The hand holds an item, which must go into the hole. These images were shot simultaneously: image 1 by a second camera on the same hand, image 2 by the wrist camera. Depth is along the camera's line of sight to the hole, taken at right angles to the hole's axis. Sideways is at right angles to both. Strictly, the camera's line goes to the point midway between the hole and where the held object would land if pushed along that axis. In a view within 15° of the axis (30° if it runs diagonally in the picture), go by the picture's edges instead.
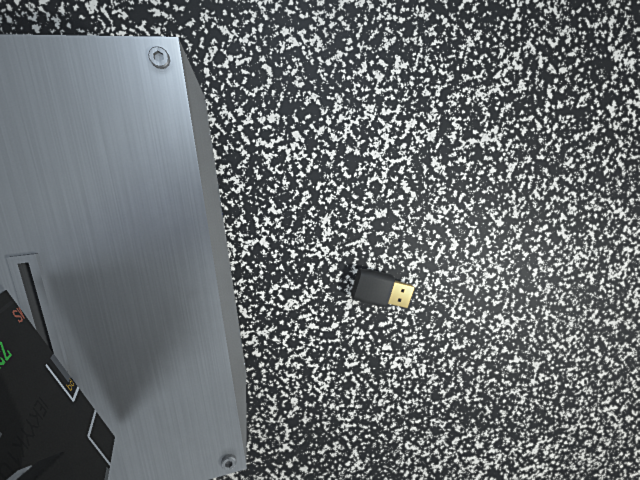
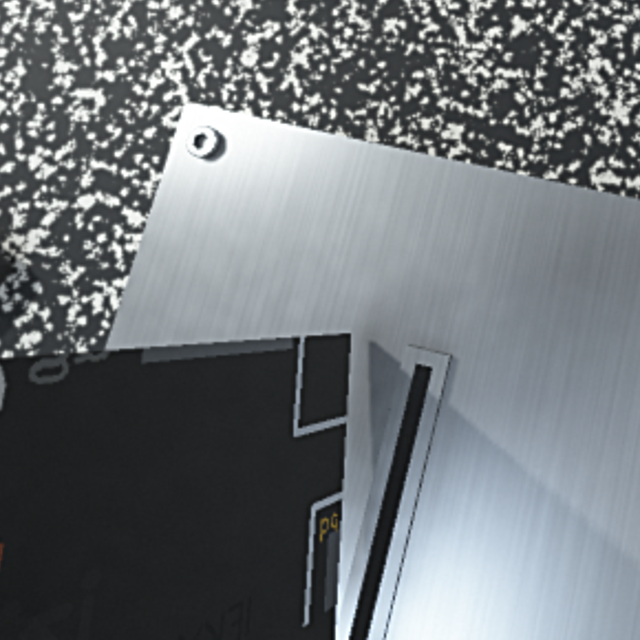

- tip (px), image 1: [64, 371]
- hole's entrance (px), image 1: [49, 355]
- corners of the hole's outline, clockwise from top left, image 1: [17, 263], [28, 262], [77, 436], [67, 438]
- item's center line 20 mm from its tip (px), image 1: [40, 417]
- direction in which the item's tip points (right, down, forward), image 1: [-0.46, -0.15, 0.87]
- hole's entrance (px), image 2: [373, 576]
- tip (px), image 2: [338, 547]
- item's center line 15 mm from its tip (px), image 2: [258, 592]
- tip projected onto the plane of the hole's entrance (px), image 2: [347, 536]
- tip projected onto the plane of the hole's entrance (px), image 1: [71, 364]

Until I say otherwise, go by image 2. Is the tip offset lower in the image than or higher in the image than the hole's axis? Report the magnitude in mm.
4.8 mm higher

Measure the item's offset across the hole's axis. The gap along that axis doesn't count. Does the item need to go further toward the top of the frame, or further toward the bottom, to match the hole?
Further toward the bottom

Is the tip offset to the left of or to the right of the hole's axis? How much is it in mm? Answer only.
3.8 mm left

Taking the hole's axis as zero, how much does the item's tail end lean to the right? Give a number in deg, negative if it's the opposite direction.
-13

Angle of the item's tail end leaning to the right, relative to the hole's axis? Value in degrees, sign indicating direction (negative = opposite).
-13

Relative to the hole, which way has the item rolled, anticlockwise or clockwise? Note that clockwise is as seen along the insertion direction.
anticlockwise

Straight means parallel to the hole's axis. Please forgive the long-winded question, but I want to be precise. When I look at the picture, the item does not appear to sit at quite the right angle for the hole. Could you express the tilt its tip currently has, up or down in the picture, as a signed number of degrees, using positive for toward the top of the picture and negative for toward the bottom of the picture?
-4°
